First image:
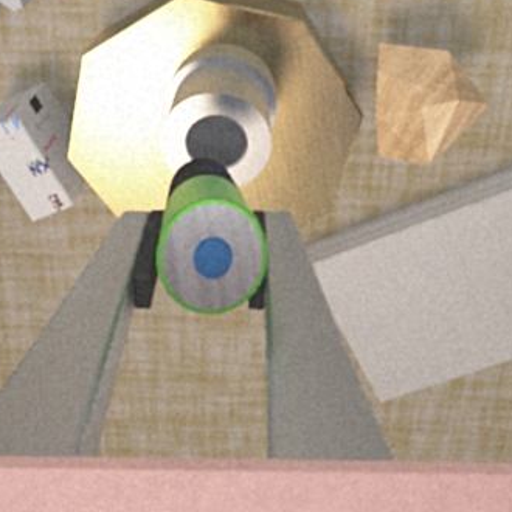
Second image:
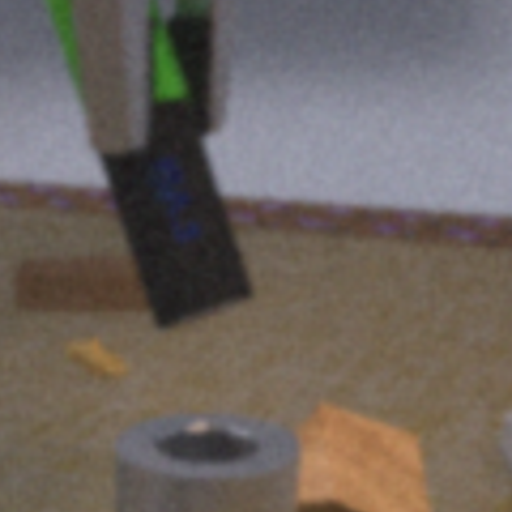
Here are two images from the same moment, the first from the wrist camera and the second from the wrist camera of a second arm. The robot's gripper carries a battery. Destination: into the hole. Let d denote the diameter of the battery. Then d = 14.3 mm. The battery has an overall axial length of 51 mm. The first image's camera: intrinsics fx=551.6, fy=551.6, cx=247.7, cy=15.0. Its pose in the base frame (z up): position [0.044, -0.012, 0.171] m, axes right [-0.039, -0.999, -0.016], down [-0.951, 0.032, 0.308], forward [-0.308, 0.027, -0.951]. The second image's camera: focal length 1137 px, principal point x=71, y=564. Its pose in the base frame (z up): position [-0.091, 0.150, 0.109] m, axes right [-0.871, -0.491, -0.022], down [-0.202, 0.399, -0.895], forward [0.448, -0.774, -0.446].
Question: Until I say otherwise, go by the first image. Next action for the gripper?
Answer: Swing the battery's tail end 3° to the left and 27° further from the camera, pivoting on its tip. Shift the battery 1.7 mm to the right. Then guide it straight in.
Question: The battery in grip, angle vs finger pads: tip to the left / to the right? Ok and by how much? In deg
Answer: Left, 7°
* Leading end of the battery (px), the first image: x=201, y=191
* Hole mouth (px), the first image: x=216, y=143
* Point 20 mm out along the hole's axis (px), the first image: x=209, y=192
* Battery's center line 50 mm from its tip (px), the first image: x=212, y=256
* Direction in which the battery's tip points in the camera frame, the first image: [-0.11, 0.15, 0.98]
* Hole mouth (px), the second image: x=207, y=443
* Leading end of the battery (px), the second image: x=206, y=314
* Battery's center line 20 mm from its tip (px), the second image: x=160, y=176
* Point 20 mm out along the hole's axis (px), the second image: x=211, y=310
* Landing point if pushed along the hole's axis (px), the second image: x=202, y=447
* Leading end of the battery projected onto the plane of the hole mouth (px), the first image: x=209, y=143
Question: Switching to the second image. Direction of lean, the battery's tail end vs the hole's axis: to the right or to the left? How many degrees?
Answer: Left, 20°
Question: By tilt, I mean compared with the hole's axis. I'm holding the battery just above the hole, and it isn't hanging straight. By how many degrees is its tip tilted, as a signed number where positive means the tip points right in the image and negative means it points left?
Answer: 20°
